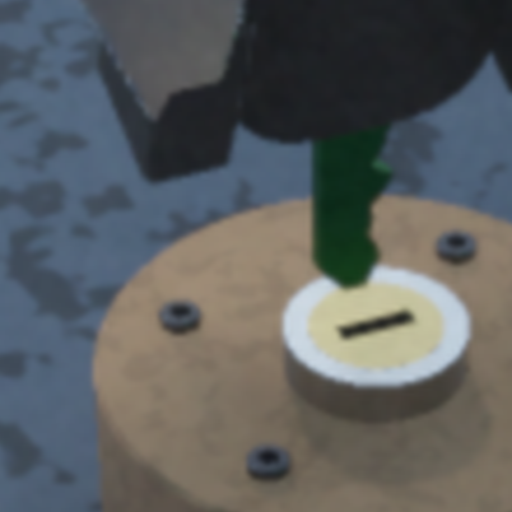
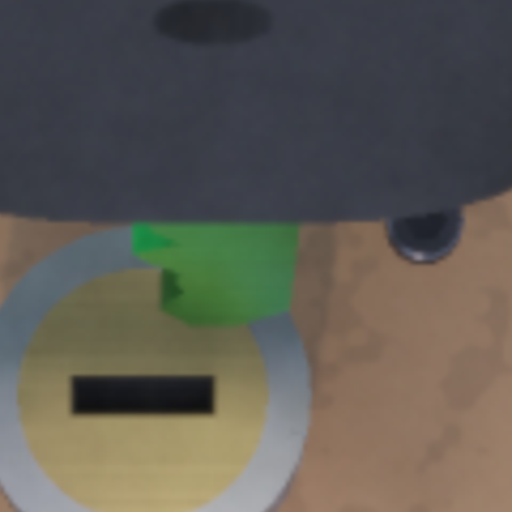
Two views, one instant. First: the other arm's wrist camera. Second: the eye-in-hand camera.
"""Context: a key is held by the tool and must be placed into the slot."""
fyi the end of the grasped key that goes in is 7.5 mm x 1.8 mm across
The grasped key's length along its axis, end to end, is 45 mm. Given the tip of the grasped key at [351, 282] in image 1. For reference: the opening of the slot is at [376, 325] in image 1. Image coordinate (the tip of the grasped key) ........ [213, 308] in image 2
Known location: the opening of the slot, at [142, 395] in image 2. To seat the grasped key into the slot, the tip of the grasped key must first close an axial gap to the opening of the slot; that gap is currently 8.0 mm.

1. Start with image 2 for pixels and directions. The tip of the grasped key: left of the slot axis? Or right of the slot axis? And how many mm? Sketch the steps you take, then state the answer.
Leading end at [213, 308], slot at [142, 395]
Gap along the axis ≈ 8.0 mm
Pushed straight in, it lands at [213, 349]
Its miss has a component of 70.4 px right
Scale that way ≈ 18.62 px/mm
Offset = 70.4 / 18.62 = 3.8 mm
Final answer: Right, 3.8 mm
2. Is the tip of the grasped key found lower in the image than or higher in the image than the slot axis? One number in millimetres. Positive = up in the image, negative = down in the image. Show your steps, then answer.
Leading end at [213, 308], slot at [142, 395]
Gap along the axis ≈ 8.0 mm
Pushed straight in, it lands at [213, 349]
Its miss has a component of 46.2 px up in the image
Scale that way ≈ 18.78 px/mm
Offset = 46.2 / 18.78 = 2.5 mm
Final answer: 2.5
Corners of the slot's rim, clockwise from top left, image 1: [334, 328], [408, 309], [417, 322], [343, 341]
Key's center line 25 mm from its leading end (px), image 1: [357, 56]
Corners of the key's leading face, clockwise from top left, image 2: [190, 289], [235, 289], [235, 326], [190, 326]
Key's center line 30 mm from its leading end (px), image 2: [213, 85]
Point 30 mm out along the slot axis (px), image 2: [120, 220]
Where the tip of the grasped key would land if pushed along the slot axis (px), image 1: [350, 349]
